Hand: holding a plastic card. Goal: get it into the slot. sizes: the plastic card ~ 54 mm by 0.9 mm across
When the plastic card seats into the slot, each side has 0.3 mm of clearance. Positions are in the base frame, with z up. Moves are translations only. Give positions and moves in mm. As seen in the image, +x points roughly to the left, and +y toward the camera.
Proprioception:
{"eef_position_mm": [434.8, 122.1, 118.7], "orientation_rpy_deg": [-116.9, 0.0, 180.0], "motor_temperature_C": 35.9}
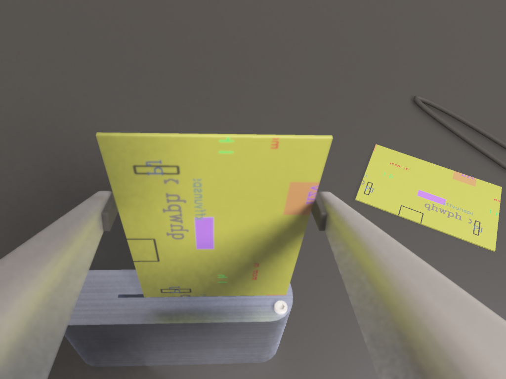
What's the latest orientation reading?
[-116.9, 0.0, 180.0]
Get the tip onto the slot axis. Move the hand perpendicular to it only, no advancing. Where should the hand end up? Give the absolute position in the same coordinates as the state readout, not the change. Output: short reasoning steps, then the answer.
Now at [434.8, 122.1, 118.7]
Move by [11.5, -4.2, 0.0]
x: 434.8 + 11.5 = 446.3
y: 122.1 - 4.2 = 117.9
z: 118.7 + 0.0 = 118.7
So: [446.3, 117.9, 118.7]
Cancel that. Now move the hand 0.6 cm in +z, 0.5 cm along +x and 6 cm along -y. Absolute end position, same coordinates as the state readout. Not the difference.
[439.8, 62.1, 124.7]
